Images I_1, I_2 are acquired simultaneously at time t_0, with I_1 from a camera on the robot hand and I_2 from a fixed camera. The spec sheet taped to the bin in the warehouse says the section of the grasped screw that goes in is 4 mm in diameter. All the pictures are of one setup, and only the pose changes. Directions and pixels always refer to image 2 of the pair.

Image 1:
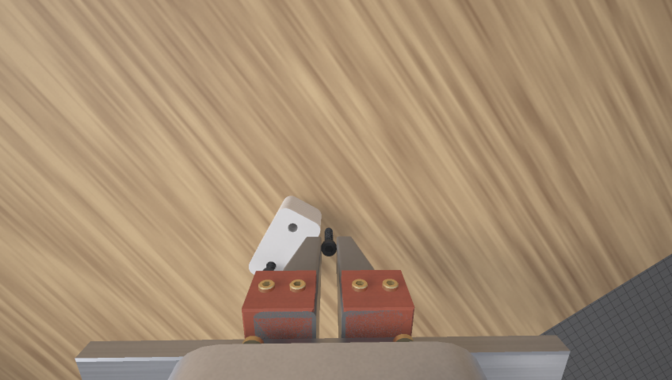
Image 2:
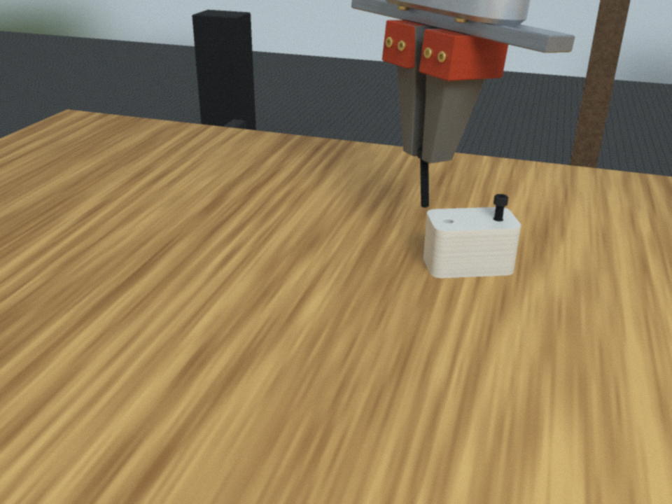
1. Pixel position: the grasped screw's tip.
(425, 205)

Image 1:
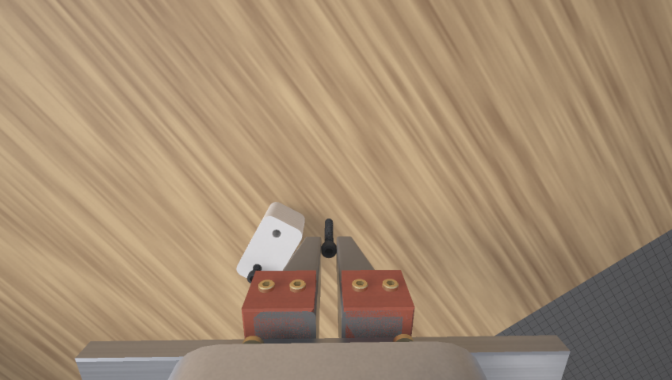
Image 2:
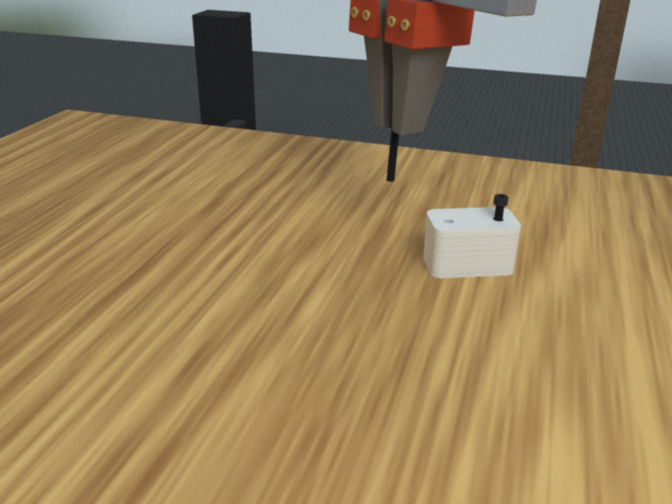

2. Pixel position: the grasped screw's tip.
(390, 180)

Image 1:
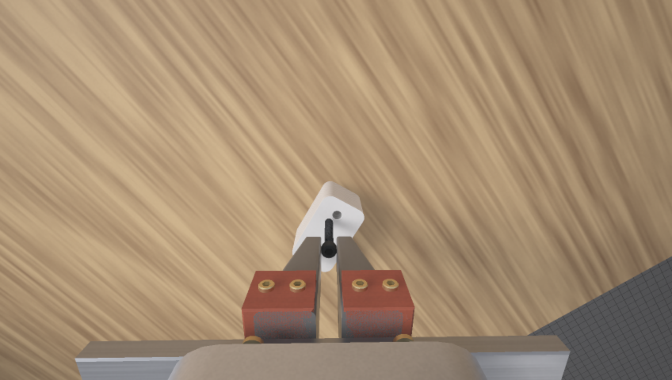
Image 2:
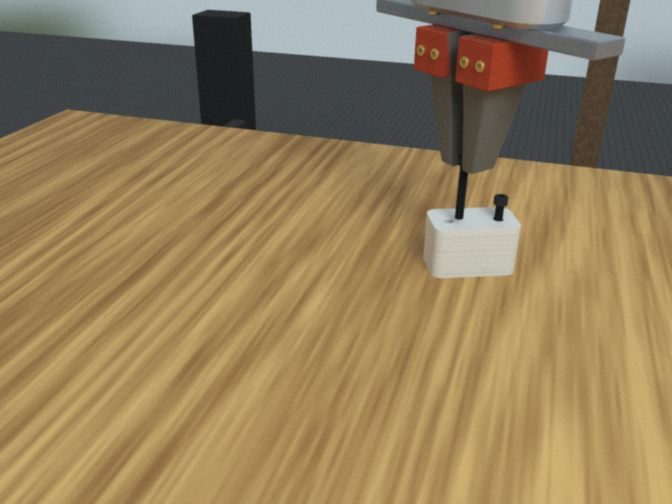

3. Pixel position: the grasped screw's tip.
(458, 218)

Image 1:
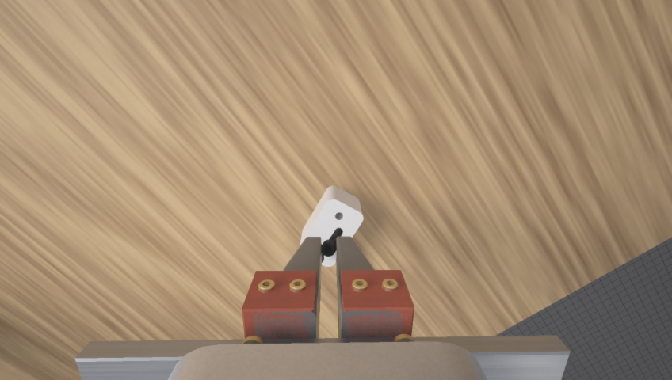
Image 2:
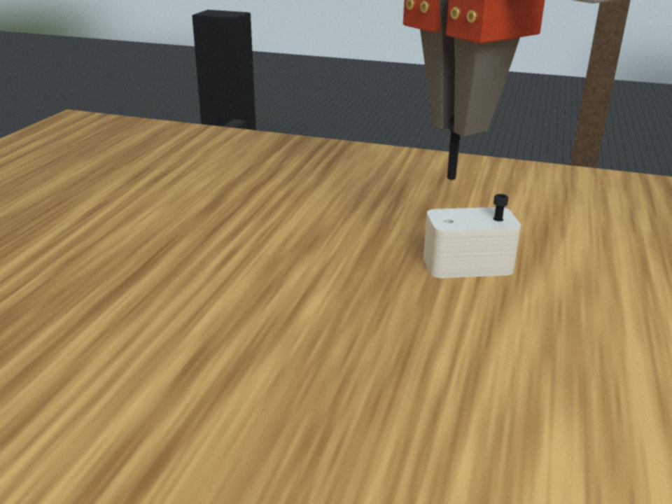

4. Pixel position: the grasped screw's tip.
(451, 177)
